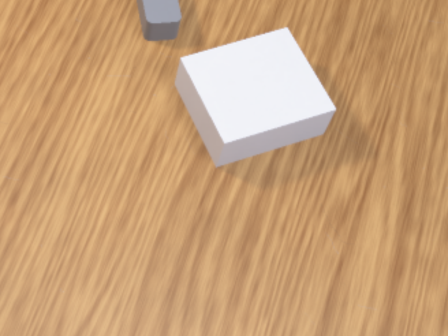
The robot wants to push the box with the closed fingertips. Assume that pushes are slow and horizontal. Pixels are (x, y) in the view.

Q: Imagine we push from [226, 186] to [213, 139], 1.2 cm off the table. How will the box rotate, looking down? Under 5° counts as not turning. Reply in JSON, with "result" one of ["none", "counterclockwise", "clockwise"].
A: {"result": "clockwise"}
